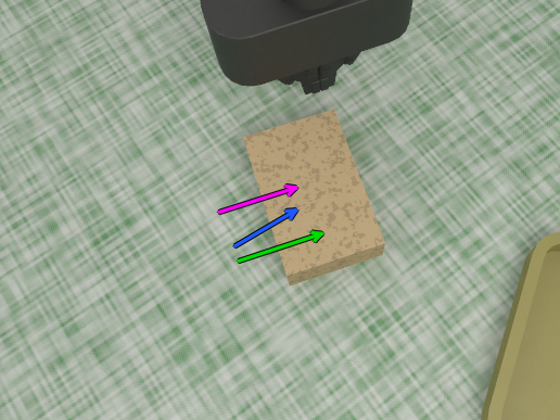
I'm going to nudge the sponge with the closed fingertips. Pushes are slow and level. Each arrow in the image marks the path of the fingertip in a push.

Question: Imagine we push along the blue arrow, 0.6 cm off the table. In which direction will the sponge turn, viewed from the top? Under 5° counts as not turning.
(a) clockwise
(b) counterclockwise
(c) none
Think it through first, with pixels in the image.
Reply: The push goes from (235, 245) to (295, 210).
In the image, it goes mostly right.
The center of mass is at (312, 195).
The push's line passes through the center of mass.
Pushing right, through the center of mass, slides it with almost no turn.
Answer: c
